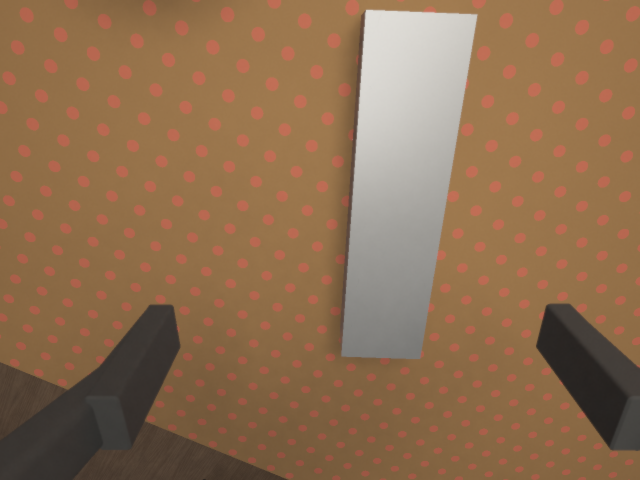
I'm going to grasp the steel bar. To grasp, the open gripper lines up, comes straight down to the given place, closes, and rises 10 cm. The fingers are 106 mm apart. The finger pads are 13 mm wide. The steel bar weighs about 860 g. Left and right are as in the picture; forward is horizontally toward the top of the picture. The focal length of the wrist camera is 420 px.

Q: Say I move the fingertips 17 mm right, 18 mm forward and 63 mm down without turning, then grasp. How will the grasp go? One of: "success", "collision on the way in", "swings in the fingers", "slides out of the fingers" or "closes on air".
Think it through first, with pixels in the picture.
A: Open fingertips: (261, 199) and (517, 198)
Their height above the table: 16 mm
Way in: clear.
The fingers overlap it by 4 mm from their tips.
Width at the pads: 37 mm
Once gripped, the pads press on it head-on.
Weight: about 860 g
Center of mass: (394, 206), 6 mm horizontally from the middle of where it's gripped
The pads can hold that.
Answer: success

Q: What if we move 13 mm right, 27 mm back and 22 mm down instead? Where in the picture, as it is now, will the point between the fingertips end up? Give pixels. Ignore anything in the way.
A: (385, 352)

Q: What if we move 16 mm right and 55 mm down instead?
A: (386, 247)

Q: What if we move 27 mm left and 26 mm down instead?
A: (275, 281)

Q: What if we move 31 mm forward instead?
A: (362, 229)

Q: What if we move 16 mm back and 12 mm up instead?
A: (359, 397)

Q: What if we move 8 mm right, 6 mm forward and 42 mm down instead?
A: (372, 246)
